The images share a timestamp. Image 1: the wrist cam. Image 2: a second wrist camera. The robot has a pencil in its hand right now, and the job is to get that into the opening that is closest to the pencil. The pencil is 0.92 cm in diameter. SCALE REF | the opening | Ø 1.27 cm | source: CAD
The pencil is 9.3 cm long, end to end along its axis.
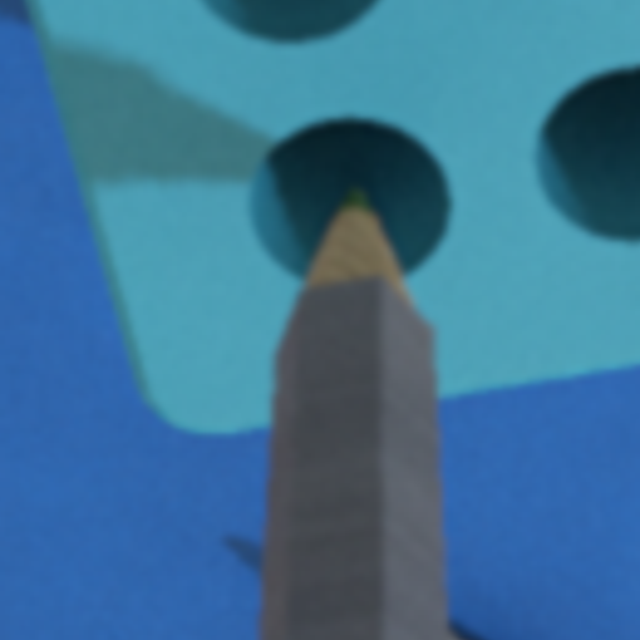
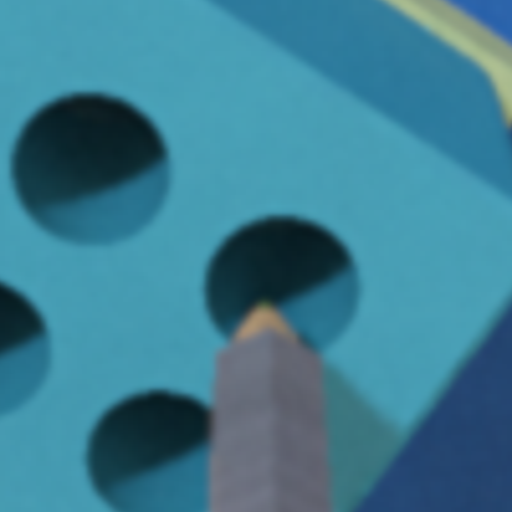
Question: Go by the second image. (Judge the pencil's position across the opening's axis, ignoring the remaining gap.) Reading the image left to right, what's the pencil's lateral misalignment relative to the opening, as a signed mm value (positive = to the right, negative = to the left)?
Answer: -1.4 mm
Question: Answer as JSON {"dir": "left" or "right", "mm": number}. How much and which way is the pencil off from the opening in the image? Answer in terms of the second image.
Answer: {"dir": "left", "mm": 1.4}
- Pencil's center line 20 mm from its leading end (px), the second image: x=267, y=410
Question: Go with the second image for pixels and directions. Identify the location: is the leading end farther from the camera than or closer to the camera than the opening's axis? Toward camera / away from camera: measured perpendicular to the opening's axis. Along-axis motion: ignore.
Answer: Farther
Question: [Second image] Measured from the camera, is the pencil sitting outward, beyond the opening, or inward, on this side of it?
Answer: Outward
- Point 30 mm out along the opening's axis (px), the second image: x=286, y=447
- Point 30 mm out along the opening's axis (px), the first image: x=349, y=525
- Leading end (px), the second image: x=265, y=307
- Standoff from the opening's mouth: 1.4 mm
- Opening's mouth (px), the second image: x=281, y=289
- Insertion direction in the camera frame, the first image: [0.00, -0.38, 0.93]
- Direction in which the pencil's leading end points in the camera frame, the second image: [0.00, -0.50, 0.87]
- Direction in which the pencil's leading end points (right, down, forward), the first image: [0.01, -0.38, 0.93]
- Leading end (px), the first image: x=355, y=195
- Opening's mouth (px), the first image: x=350, y=205
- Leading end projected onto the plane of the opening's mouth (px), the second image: x=264, y=300
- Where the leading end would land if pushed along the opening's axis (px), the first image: x=355, y=183
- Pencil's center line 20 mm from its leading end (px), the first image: x=354, y=396
